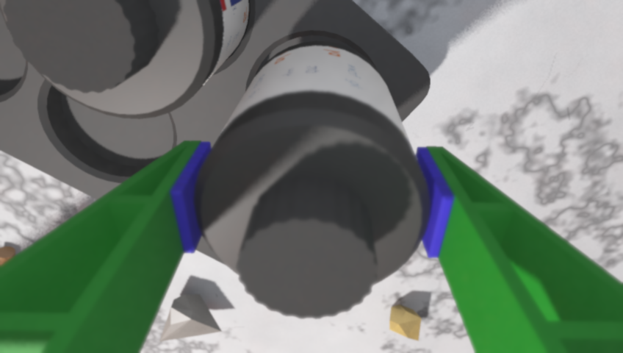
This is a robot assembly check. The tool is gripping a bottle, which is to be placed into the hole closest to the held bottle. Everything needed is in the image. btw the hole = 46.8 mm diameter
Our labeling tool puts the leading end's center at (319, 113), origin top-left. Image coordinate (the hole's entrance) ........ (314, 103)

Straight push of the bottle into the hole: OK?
No. Shift the bottle 1.7 mm to the left and 3.2 mm further from the camera. Then slide it straight in.
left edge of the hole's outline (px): (250, 102)
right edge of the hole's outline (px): (377, 104)
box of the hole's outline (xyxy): [250, 36, 377, 158]
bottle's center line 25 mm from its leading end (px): (316, 150)
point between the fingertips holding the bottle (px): (313, 171)
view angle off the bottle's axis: 22°
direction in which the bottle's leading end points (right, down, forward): [0.03, -0.52, 0.85]
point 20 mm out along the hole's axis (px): (313, 125)
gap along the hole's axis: 17.8 mm
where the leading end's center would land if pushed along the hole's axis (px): (319, 95)
